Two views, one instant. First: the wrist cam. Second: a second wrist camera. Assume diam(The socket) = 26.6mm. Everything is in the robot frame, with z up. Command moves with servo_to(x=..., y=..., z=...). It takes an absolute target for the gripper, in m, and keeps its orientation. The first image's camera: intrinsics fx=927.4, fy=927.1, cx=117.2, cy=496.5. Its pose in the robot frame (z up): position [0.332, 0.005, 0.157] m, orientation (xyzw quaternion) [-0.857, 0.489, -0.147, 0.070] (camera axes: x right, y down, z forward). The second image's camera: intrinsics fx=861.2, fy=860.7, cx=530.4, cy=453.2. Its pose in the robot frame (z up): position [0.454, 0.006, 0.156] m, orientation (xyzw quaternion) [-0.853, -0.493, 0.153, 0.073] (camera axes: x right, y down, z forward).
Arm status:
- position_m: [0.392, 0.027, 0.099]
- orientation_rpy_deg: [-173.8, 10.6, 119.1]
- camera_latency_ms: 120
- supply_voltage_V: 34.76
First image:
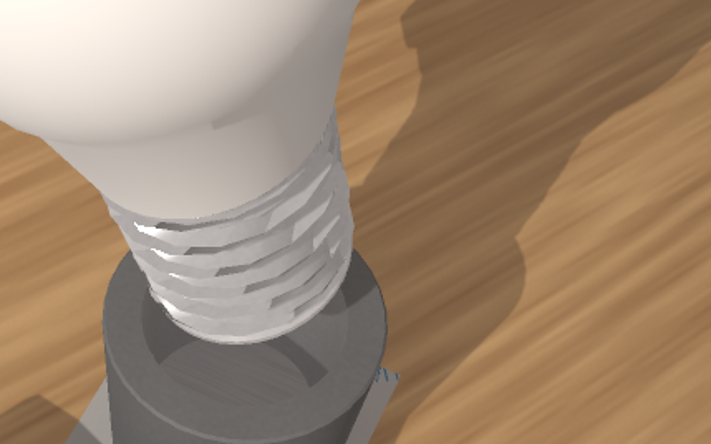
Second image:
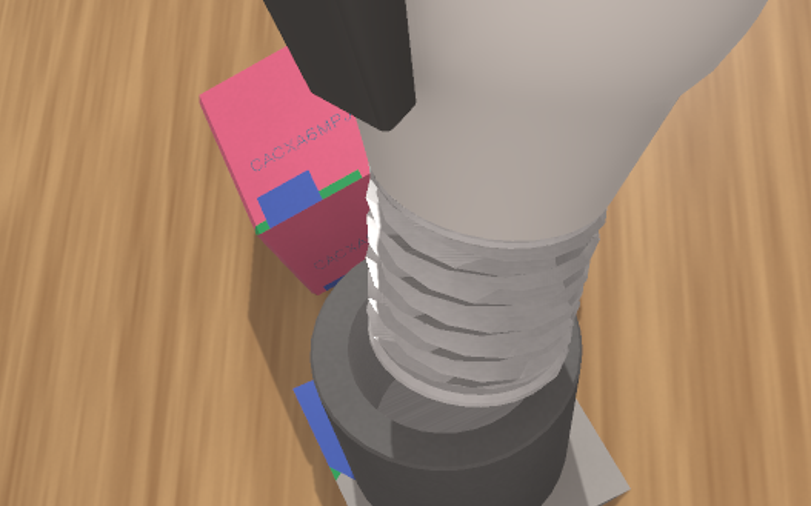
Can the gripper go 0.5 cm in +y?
servo_to(x=0.392, y=0.032, z=0.099)
